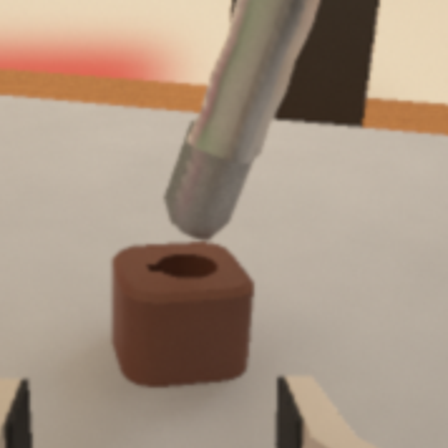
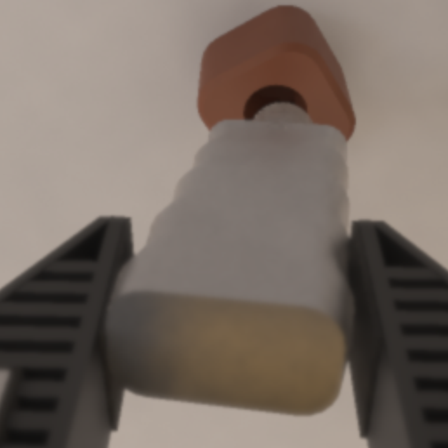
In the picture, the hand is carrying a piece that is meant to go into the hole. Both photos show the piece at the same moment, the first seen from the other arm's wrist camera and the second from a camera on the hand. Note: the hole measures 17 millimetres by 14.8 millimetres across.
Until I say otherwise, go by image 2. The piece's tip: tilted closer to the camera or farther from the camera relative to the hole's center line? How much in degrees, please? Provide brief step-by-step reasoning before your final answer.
Tip at (284, 128)
50 mm back along its center line: (260, 214)
If it were straight, that would be at (300, 291)
The difference has a component of 70.0 px closer to the camera
At about 4.93 px/mm, that's 70.0 / 4.93 = 14.2 mm
Its rear end leans asin(14.2 / 50) = 16° that way, so its tip points farther from the camera
So: Farther, 16 degrees
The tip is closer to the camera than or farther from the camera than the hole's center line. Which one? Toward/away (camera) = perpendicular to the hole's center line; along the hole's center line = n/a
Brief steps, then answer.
Image 2: tip at (284, 128), hole at (275, 113)
Image 1: tip at (193, 232), hole at (187, 265)
Let g be the gap along the axis, d the offset away from image 2's camera, and s the offset to the right in image 2
s ≈ 1.6 mm
In image 2 it looks 3.4 mm out along the axis: 0.5 g + 0.87 d - 0.01 s = 3.4
In image 1 it looks 7.8 mm out along the axis: 0.92 g + 0.06 d - 0.4 s = 7.8
Solving: g = 9.3 mm, d = -1.4 mm
So: Closer
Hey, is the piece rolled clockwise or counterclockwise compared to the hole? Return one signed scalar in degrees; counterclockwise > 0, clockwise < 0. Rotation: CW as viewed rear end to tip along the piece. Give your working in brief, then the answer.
Across its tip, its midline runs from (264, 126) to (303, 129)
Matched to the hole, that would run from (267, 136) to (301, 119)
So it's rolled about 31° clockwise
So: -31
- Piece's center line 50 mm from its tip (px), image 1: (274, 17)
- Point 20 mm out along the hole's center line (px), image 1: (190, 185)
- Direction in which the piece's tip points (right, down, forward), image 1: [-0.32, 0.88, 0.35]
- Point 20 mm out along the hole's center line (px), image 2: (279, 161)
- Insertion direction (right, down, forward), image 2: [0.03, -0.53, 0.85]
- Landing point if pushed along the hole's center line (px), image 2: (281, 106)
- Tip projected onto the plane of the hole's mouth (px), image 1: (192, 269)
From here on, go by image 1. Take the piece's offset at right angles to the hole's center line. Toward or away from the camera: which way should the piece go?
Away from the camera
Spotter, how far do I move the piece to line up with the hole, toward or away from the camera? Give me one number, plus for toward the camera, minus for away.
-1.8 mm
